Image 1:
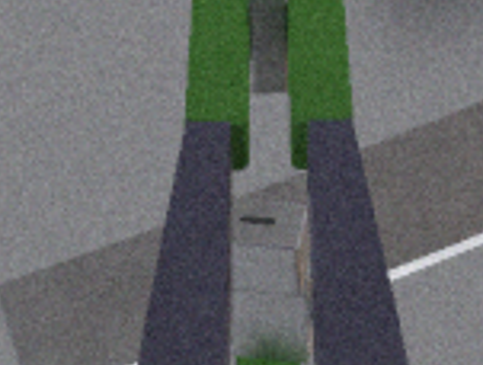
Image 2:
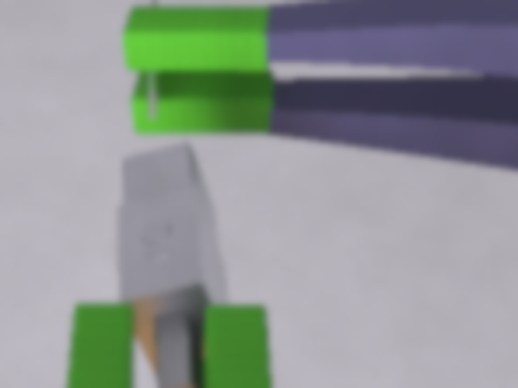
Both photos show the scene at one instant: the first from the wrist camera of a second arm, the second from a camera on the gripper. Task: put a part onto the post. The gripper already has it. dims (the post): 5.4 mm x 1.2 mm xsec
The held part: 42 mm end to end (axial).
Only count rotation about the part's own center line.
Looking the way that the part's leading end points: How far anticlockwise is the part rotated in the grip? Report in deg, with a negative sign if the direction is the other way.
17
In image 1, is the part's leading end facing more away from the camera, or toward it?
toward
